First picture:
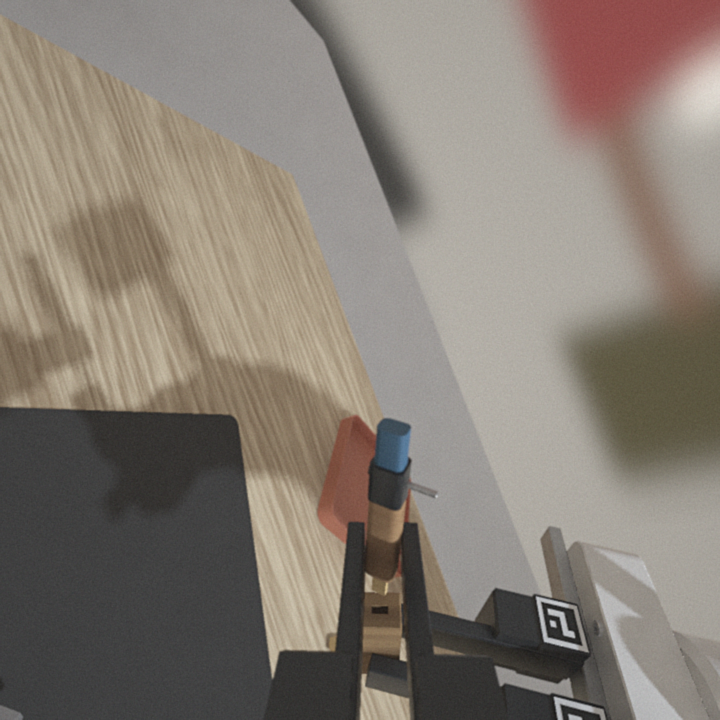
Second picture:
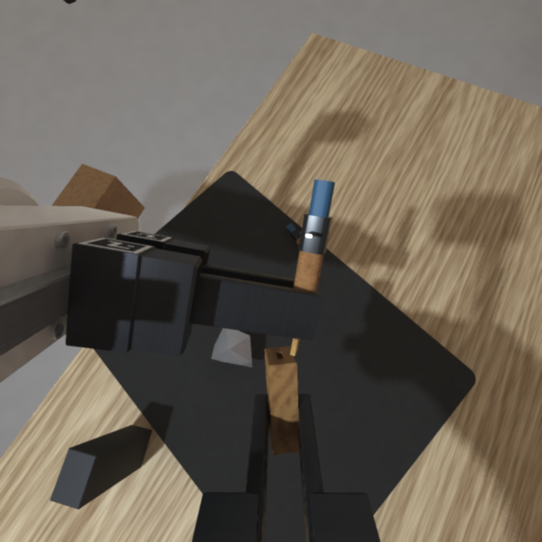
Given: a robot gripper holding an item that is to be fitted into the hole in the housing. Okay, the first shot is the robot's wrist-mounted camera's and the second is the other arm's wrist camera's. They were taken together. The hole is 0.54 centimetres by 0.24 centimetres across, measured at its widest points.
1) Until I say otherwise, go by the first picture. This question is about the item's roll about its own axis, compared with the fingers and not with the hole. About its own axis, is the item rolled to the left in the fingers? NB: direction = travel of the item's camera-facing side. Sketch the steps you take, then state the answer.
Across its tip, its midline runs from (372, 587) to (385, 594)
Square in the fingers, that would run from (371, 590) to (386, 591)
So it's rolled about 24° to the left
Final answer: yes

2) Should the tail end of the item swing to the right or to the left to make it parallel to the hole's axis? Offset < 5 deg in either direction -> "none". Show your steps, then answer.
Tip at (379, 590)
50 mm back along its center line: (389, 475)
If it were straight, that would be at (378, 500)
The difference has a component of 11.1 px to the right
At about 3.64 px/mm, that's 11.1 / 3.64 = 3.0 mm
Its tail end leans asin(3.0 / 50) = 3° that way, so its tip points to the left
Final answer: none

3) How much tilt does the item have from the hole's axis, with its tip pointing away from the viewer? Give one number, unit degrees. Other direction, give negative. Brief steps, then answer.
Tip at (379, 590)
50 mm back along its center line: (389, 475)
If it were straight, that would be at (378, 500)
The difference has a component of 27.0 px away from the viewer
At about 3.05 px/mm, that's 27.0 / 3.05 = 8.9 mm
Its tail end leans asin(8.9 / 50) = 10° that way, so its tip points toward the viewer
Final answer: -10

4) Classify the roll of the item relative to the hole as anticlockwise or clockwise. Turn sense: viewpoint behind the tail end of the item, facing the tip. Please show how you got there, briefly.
Across its tip, its midline runs from (372, 587) to (385, 594)
Matched to the hole, that would run from (371, 590) to (386, 591)
So it's rolled about 24° clockwise
Final answer: clockwise

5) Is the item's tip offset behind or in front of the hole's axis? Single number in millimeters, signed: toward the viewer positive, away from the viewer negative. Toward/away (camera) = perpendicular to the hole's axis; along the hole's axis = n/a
-5.7

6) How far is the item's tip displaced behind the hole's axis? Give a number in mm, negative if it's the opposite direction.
5.7

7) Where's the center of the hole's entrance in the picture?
(379, 609)

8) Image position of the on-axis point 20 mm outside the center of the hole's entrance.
(379, 579)

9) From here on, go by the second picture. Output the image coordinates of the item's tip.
(293, 352)

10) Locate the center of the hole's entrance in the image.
(279, 355)

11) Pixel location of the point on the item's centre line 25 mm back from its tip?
(304, 295)

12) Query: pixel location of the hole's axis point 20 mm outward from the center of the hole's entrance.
(278, 308)

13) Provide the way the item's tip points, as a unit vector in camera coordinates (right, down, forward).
[-0.14, 0.95, 0.27]

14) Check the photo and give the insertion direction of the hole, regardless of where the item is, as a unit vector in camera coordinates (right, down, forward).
[0.04, 0.97, 0.23]

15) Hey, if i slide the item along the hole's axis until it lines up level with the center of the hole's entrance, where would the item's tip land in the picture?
(293, 353)

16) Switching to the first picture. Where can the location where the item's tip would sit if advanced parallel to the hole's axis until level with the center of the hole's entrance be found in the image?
(379, 591)

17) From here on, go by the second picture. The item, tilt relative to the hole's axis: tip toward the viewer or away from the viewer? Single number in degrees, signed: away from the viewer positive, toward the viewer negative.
2

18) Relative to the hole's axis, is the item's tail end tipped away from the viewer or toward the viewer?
toward
